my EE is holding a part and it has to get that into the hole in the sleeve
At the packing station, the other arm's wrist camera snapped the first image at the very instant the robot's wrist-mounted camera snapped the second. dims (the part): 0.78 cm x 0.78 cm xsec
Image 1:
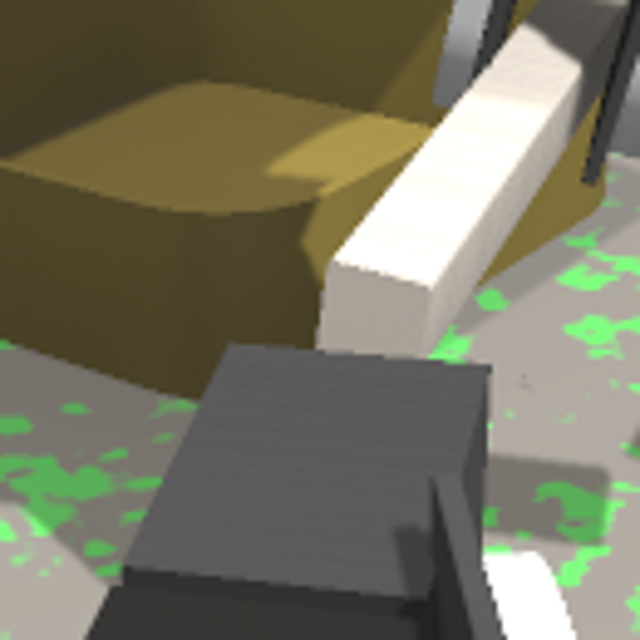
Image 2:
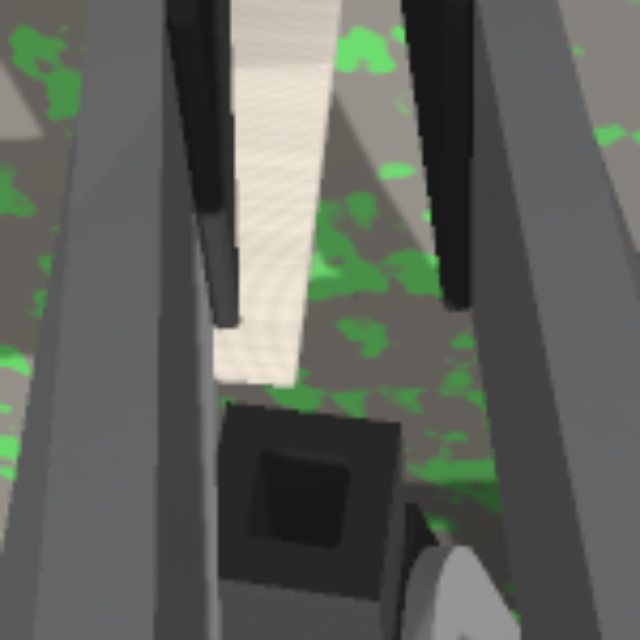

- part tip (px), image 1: (372, 321)
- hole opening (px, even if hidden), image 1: (358, 466)
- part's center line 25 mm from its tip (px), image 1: (465, 192)
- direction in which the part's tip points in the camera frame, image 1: [-0.36, 0.56, -0.74]
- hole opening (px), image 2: (299, 496)
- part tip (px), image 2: (249, 339)
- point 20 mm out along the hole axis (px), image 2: (284, 365)
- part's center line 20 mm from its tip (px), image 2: (264, 176)
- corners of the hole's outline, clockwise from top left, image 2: (261, 446), (352, 458), (339, 549), (244, 536)
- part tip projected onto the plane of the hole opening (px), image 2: (268, 478)
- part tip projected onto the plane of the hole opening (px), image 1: (312, 479)
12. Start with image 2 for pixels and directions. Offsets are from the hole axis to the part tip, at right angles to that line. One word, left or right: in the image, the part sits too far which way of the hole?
left
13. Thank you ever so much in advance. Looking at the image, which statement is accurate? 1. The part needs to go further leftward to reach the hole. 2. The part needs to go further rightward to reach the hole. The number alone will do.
2
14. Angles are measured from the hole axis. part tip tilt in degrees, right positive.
-8
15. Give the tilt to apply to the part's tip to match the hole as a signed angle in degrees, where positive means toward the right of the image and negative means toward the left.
+8°
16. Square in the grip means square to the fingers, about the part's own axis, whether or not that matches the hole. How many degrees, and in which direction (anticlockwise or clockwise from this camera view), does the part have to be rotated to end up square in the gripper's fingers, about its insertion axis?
5°, anticlockwise
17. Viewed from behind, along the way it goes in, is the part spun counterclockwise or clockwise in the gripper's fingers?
clockwise
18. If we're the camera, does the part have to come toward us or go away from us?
toward us
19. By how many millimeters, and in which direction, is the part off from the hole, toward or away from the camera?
2.0 mm away from the camera
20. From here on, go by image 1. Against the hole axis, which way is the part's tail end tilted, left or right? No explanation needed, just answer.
right
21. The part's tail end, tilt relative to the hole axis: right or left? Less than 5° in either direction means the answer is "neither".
right
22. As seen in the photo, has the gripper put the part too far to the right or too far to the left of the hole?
It has put it too far to the left.
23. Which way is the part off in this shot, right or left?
It's off to the left.
